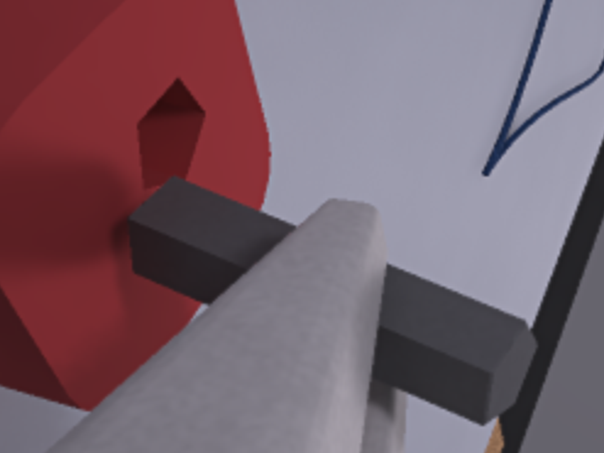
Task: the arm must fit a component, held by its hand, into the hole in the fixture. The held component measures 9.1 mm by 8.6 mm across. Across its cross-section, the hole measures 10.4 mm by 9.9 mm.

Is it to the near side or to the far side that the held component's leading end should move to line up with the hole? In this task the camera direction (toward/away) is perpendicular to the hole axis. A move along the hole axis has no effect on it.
Far side

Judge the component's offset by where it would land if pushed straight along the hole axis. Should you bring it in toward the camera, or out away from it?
Out away from it

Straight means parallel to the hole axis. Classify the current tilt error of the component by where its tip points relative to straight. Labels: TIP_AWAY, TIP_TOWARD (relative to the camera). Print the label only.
TIP_AWAY

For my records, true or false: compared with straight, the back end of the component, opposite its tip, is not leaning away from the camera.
True

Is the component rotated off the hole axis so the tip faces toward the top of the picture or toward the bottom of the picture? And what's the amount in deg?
Up, 6°

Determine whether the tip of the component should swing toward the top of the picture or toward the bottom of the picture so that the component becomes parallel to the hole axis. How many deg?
Down, 6°

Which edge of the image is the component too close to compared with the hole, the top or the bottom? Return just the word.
bottom

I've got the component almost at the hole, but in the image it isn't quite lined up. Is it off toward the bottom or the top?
bottom
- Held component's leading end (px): (162, 225)
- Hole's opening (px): (171, 136)
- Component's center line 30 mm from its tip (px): (461, 352)
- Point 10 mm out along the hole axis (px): (275, 165)
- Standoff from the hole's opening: 3 mm
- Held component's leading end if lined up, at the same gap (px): (197, 144)
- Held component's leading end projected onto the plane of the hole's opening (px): (135, 218)
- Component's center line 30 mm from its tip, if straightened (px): (487, 317)
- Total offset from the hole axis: 8 mm
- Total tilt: 10°
